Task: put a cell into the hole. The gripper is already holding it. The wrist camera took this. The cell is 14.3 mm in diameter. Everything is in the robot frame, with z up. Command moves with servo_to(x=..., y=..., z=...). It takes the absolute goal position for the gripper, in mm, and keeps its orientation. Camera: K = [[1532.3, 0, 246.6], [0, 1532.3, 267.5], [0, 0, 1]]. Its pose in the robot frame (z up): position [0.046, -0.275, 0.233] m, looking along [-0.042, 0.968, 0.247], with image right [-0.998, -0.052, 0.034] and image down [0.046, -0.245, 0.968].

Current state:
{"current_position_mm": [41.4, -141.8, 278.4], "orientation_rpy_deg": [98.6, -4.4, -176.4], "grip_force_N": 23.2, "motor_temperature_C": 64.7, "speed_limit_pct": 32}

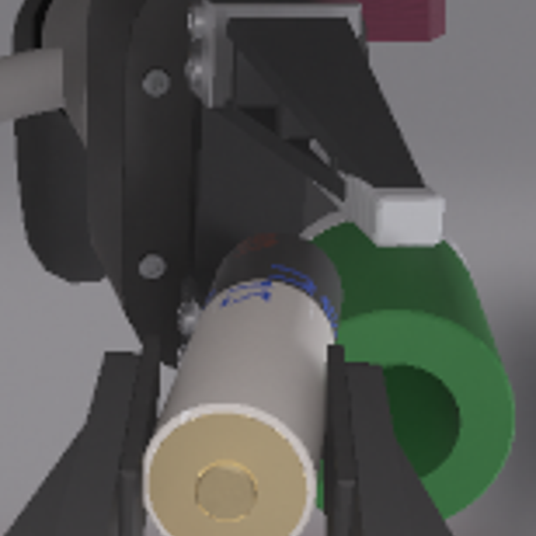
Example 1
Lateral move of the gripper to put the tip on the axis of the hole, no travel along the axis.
servo_to(x=28.2, y=-141.1, z=296.6)
